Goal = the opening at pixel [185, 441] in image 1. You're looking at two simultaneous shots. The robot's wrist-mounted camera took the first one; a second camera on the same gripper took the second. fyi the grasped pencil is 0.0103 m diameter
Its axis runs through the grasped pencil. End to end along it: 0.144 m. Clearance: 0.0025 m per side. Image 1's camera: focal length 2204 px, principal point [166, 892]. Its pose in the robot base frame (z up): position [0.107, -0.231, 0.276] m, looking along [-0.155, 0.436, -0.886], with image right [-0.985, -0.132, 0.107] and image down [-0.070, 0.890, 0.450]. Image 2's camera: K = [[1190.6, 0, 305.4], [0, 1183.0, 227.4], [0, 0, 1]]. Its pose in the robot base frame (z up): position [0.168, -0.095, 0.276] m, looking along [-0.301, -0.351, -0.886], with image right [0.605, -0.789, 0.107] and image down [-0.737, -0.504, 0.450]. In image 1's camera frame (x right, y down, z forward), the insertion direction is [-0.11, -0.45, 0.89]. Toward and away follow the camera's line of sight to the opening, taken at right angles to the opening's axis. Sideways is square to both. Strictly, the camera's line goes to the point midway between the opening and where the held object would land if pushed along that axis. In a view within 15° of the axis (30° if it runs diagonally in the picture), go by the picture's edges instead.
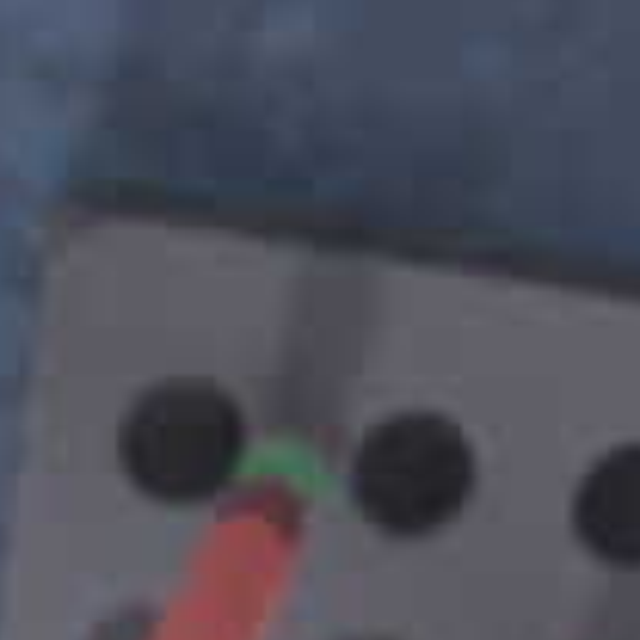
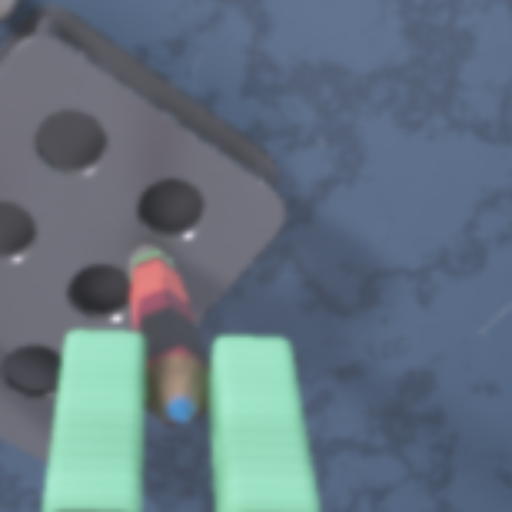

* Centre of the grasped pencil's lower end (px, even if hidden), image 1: [307, 431]
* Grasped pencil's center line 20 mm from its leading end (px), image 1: [272, 502]
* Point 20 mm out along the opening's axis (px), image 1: [207, 491]
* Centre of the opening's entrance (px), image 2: [171, 210]
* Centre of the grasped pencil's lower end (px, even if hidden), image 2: [151, 265]
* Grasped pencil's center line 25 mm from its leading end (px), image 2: [154, 279]
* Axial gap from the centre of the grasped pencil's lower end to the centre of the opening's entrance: 0.28 cm
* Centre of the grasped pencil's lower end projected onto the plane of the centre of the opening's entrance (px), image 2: [151, 259]
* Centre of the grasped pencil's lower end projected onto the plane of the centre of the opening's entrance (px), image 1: [303, 424]

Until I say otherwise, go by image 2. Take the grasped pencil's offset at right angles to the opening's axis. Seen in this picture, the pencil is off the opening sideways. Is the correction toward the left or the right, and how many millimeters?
Toward the right, 4.8 mm

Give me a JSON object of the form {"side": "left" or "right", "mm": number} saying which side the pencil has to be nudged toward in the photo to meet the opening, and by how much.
{"side": "right", "mm": 4.8}
